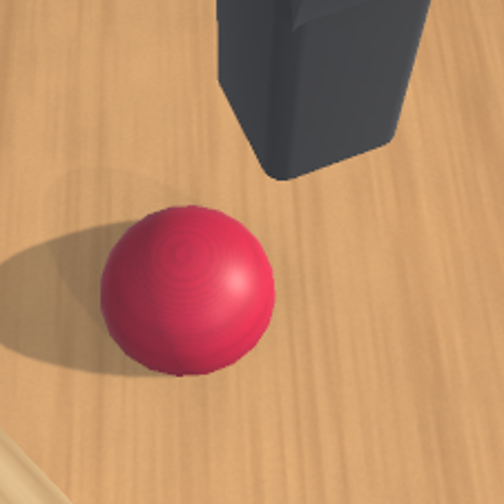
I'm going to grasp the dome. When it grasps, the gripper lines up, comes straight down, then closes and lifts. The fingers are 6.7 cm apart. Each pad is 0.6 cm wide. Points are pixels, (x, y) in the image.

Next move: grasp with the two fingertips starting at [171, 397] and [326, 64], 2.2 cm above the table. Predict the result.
The fingers miss it, and close on air.
